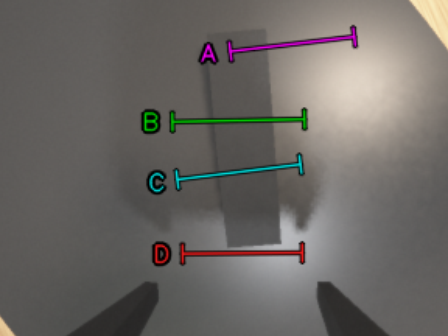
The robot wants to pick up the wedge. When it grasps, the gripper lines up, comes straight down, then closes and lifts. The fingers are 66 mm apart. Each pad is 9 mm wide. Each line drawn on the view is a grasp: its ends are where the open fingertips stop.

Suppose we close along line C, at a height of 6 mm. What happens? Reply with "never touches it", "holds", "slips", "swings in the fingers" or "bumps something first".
holds
